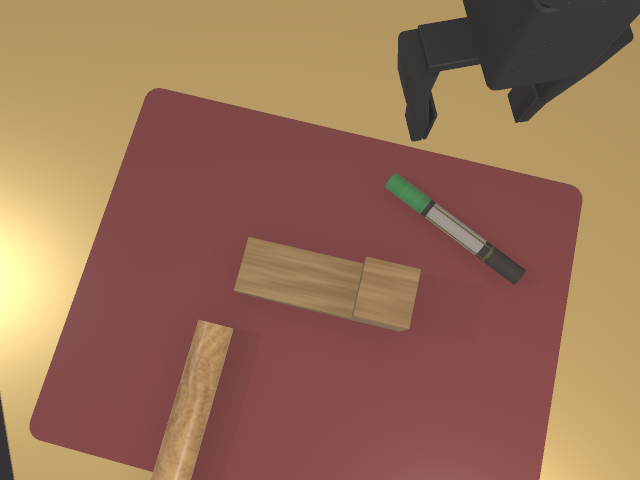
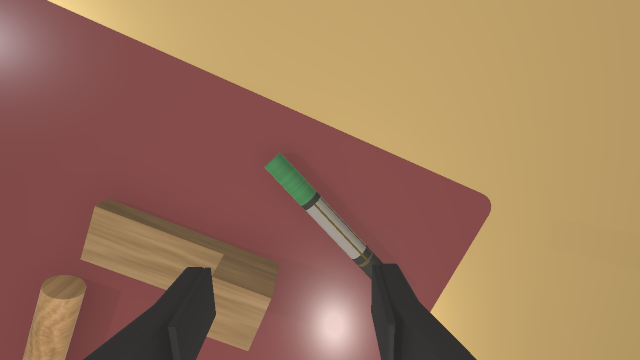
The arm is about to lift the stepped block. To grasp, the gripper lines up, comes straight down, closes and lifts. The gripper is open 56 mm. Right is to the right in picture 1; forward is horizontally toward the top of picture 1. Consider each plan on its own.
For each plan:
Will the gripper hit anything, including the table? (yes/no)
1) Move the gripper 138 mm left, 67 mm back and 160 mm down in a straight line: yes
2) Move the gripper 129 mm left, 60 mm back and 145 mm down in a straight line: yes
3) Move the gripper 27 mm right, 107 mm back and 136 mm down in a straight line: yes
